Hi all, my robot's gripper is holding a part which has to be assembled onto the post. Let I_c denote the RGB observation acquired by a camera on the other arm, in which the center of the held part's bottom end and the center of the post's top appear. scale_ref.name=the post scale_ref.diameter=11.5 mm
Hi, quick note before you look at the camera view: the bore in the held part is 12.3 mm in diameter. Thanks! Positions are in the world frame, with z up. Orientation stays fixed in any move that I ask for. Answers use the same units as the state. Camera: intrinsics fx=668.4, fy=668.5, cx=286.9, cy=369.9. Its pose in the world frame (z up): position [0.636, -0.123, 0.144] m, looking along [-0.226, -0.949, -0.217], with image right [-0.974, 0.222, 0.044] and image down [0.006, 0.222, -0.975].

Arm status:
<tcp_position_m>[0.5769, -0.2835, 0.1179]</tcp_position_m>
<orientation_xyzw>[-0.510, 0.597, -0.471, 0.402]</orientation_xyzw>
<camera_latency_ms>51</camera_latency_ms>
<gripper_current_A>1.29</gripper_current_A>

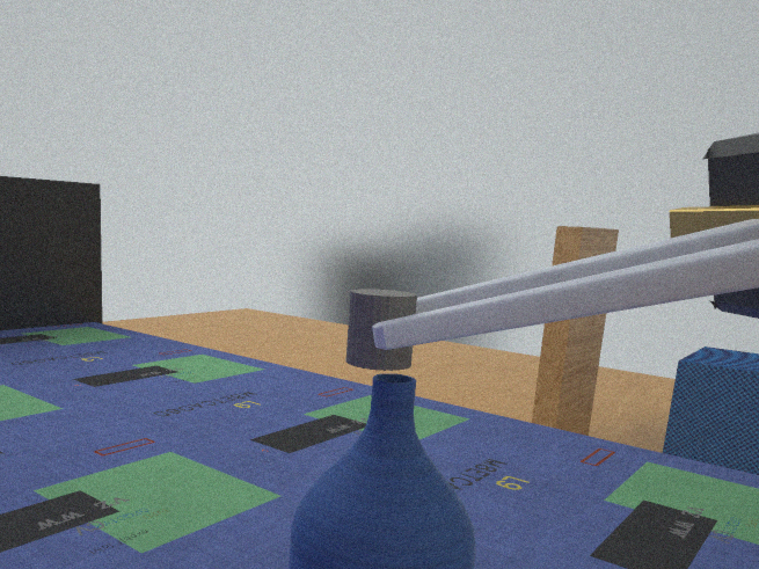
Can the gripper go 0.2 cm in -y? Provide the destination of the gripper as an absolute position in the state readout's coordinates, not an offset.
[0.5769, -0.2855, 0.1179]

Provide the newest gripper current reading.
1.29 A
